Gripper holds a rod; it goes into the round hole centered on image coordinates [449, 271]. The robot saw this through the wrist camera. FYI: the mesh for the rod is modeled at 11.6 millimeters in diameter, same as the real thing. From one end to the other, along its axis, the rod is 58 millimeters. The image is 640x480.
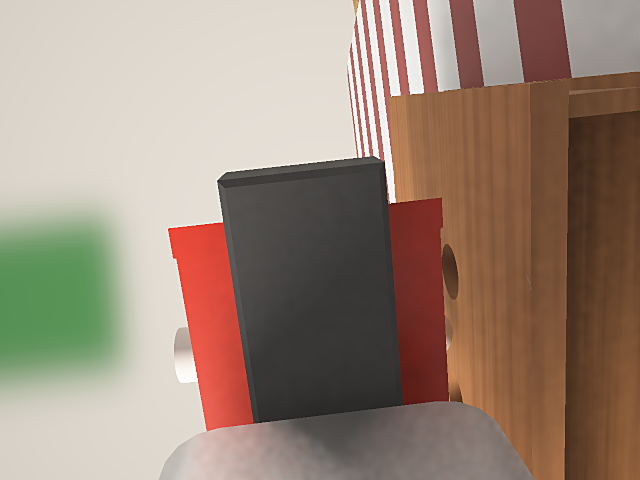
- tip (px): (451,330)
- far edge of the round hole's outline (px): (443,274)
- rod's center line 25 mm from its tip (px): (334,340)
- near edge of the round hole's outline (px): (457,269)
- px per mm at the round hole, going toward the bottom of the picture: 4.7
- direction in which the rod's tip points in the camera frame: [1.00, -0.09, 0.00]
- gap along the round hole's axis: 1 mm
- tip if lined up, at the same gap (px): (444,272)
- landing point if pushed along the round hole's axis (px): (457,329)
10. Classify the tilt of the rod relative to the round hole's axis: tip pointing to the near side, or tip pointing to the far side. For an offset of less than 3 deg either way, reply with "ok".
ok
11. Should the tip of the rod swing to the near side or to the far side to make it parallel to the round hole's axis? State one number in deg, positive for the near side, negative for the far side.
-1
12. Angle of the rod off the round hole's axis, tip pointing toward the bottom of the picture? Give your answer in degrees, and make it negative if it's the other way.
1
